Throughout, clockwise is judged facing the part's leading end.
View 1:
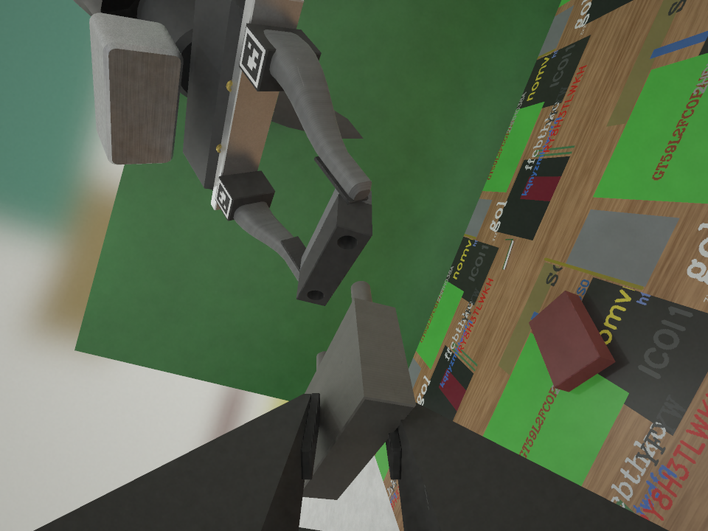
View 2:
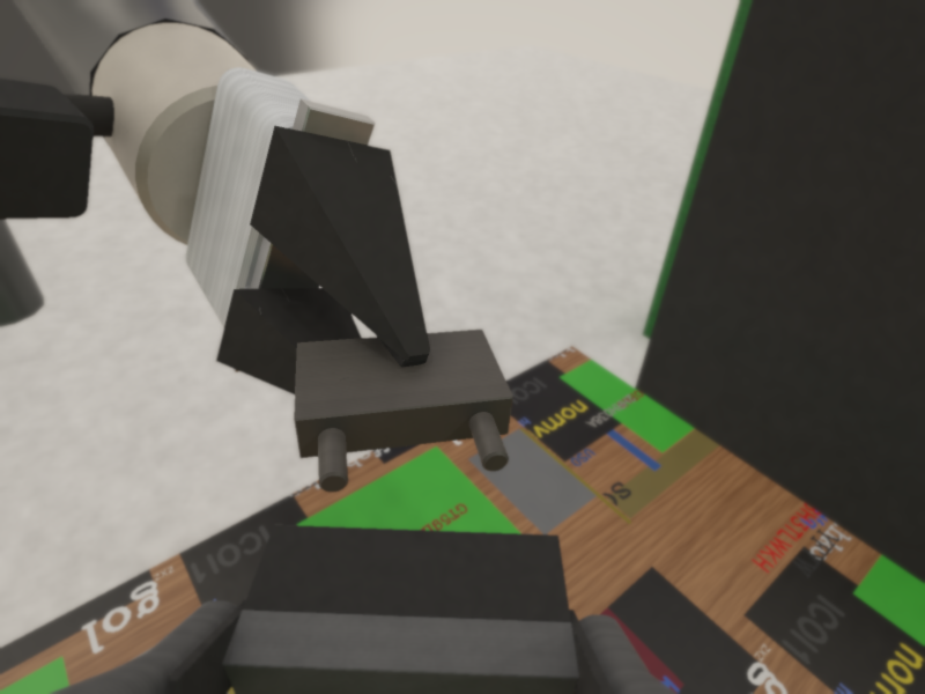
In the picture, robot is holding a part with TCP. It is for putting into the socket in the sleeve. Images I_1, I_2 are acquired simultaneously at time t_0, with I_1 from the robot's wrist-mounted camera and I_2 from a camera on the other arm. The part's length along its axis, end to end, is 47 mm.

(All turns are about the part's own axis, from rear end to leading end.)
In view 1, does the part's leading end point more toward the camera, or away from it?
away
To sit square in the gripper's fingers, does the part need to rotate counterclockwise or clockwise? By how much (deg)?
clockwise, 21°
